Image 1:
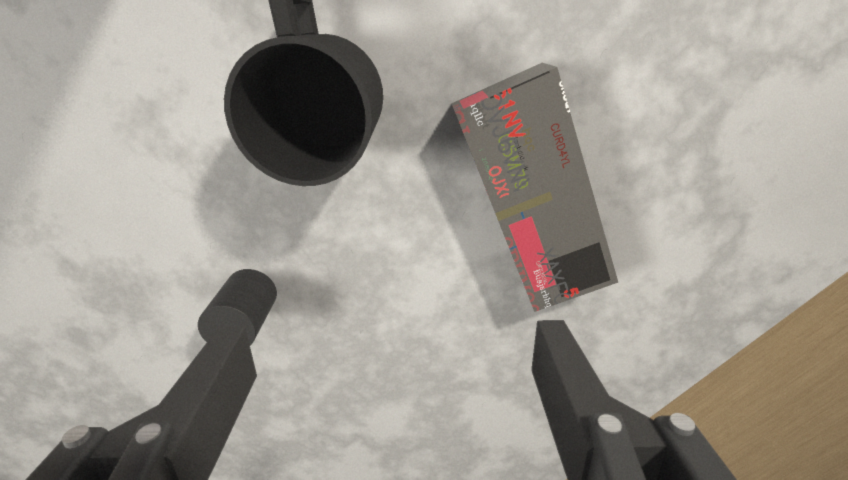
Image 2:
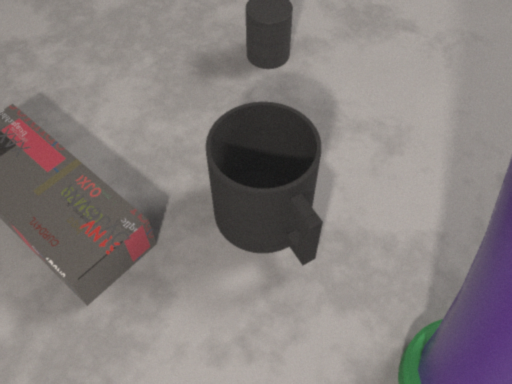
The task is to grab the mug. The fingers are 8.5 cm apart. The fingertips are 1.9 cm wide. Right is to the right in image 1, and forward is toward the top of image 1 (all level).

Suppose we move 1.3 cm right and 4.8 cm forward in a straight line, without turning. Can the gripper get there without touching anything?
Yes.
